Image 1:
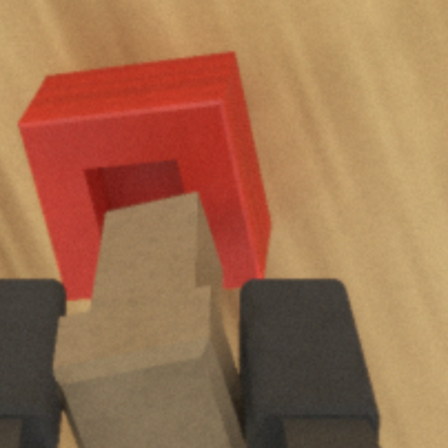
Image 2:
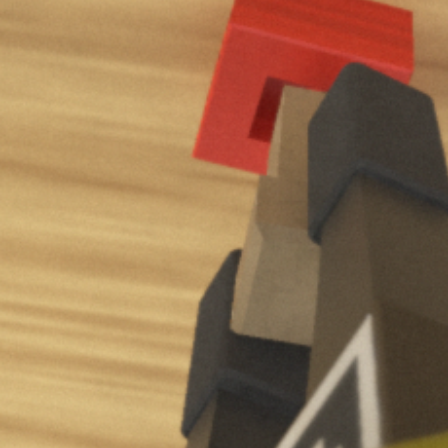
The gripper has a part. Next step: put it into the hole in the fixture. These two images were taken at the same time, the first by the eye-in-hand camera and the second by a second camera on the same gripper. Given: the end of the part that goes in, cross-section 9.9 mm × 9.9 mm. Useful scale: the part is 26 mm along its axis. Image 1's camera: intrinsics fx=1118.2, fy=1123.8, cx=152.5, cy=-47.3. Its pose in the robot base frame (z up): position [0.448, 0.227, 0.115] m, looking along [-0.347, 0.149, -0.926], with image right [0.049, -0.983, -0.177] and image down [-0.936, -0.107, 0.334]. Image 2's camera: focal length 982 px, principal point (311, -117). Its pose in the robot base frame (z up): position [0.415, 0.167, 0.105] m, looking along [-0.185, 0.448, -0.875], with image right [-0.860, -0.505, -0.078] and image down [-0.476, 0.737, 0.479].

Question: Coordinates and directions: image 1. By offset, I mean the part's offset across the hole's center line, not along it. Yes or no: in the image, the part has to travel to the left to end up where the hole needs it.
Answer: Yes
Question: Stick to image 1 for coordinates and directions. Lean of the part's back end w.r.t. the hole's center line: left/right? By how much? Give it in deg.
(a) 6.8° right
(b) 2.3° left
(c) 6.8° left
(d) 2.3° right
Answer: a
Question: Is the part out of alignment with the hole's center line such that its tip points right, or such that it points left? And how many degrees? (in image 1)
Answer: 6.8° left
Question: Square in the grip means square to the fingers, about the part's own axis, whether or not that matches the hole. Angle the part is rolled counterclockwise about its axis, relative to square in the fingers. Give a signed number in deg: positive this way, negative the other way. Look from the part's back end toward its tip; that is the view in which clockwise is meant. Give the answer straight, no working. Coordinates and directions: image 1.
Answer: 16.3
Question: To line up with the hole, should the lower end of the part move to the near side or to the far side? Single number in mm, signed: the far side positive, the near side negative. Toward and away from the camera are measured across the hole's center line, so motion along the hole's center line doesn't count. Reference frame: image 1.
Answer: -0.3
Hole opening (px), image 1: (140, 207)
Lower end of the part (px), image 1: (164, 241)
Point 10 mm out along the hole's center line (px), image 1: (121, 261)
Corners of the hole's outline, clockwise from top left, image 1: (83, 169), (177, 159), (197, 244), (105, 252)
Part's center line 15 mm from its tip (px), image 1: (157, 336)
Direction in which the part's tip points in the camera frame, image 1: [0.05, -0.34, 0.94]
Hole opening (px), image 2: (298, 117)
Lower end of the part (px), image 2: (317, 127)
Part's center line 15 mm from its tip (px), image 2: (315, 214)
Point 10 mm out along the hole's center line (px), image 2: (290, 177)
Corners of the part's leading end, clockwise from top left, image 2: (284, 85), (367, 100), (349, 167), (268, 153)
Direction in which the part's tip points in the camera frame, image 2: [0.02, -0.38, 0.92]
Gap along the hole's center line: 4.1 mm
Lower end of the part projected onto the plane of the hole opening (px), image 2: (319, 104)
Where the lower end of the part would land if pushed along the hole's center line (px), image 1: (171, 220)
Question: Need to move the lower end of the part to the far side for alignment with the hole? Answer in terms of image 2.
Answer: Yes
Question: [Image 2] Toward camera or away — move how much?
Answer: 2.7 mm away from the camera.
